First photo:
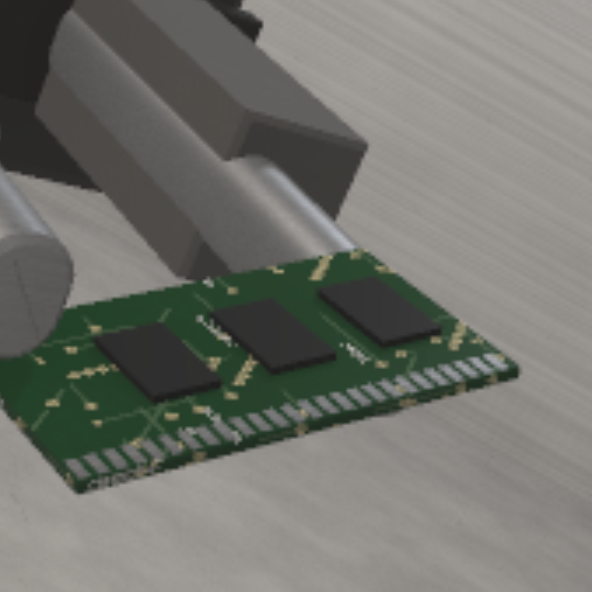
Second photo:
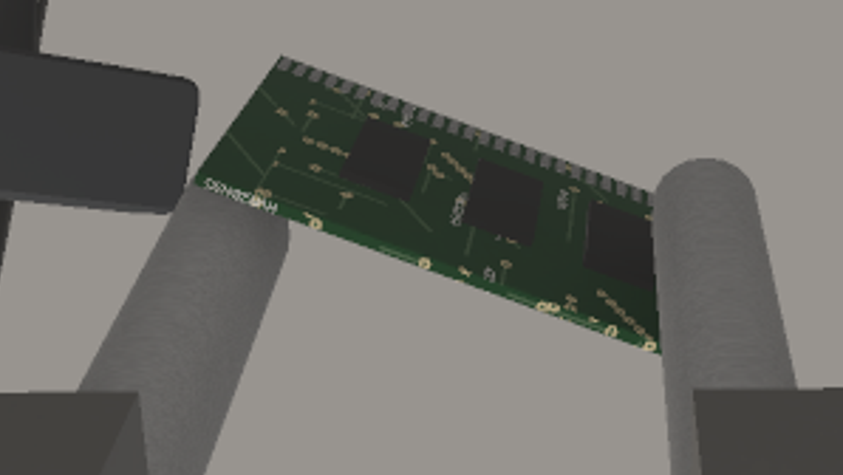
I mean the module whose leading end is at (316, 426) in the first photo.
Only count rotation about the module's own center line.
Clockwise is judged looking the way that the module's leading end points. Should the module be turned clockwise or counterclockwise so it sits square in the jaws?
counterclockwise
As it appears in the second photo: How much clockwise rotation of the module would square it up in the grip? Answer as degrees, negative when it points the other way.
-21
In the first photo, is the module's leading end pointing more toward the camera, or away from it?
toward
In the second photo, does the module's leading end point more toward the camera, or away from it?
away
